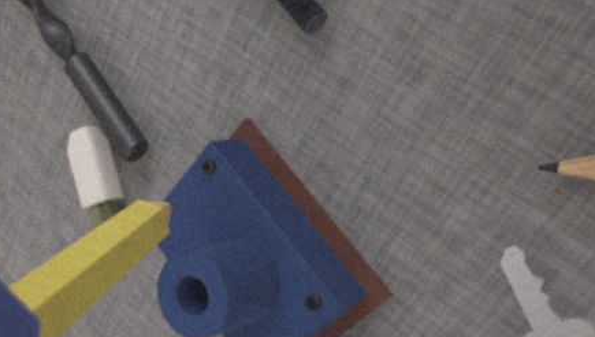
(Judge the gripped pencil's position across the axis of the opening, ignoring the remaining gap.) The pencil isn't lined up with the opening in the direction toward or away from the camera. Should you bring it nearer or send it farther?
Farther
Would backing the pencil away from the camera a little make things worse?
No
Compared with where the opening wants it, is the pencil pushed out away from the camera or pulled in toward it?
Pulled in
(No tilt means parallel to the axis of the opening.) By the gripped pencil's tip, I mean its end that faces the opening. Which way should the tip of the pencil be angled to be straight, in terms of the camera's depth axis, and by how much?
Toward the camera, 22.0°
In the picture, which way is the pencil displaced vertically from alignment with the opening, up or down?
Up
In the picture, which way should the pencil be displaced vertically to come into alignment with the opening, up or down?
Down
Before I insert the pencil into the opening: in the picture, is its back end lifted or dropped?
Dropped
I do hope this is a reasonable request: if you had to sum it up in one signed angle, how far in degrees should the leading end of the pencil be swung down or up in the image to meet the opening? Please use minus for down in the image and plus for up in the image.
-11.6°
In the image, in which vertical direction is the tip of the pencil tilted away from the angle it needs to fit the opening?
Up
